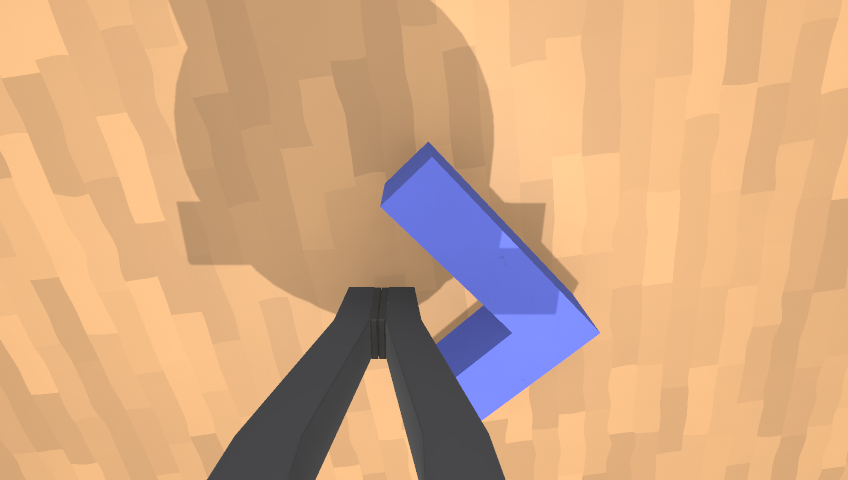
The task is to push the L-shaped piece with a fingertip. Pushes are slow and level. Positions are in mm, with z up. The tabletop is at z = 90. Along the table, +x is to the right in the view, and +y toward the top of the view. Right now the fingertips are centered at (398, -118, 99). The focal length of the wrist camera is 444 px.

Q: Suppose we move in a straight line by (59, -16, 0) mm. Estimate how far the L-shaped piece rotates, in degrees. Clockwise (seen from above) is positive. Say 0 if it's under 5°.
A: -37

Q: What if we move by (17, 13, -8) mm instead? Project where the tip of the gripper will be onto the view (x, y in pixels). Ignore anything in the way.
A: (427, 263)

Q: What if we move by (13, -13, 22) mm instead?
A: (418, 370)
